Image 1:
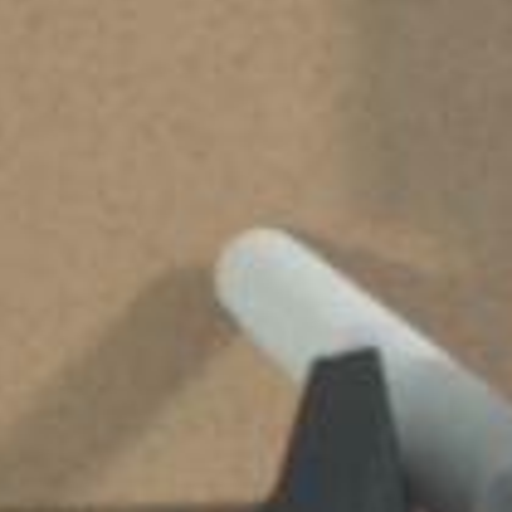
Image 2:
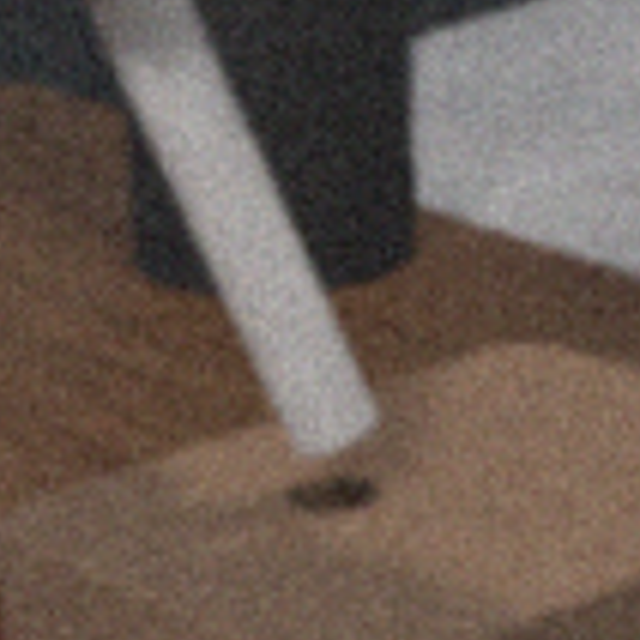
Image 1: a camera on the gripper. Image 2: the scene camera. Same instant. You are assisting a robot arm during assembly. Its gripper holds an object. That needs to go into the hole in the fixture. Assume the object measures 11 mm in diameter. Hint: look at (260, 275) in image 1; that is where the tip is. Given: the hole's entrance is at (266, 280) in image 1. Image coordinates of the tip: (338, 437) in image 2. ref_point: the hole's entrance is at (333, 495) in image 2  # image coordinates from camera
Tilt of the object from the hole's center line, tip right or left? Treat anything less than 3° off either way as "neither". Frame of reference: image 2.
Right

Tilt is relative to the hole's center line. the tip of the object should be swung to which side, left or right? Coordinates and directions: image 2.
left

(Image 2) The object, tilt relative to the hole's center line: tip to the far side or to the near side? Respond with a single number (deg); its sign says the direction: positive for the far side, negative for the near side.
4

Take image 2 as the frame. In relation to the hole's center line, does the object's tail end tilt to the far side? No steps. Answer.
No
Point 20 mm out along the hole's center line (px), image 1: (254, 289)
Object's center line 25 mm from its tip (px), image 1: (325, 332)
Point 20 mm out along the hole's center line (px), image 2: (330, 343)
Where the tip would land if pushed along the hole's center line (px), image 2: (339, 497)
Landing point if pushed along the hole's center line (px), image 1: (264, 272)

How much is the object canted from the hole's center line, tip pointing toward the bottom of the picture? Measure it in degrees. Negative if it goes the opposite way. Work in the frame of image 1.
-11
